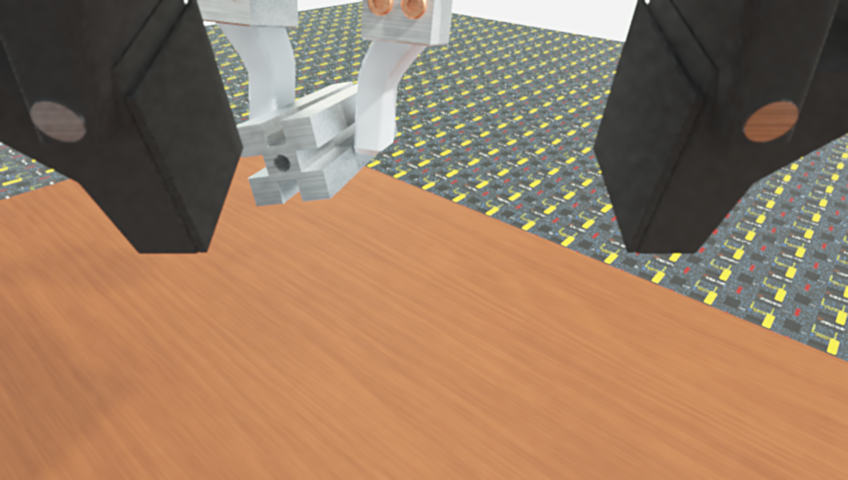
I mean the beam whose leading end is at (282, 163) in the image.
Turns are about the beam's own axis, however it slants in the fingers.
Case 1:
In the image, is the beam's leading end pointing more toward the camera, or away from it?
toward
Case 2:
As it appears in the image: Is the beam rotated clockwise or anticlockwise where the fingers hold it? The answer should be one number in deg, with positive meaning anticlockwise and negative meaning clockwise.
15
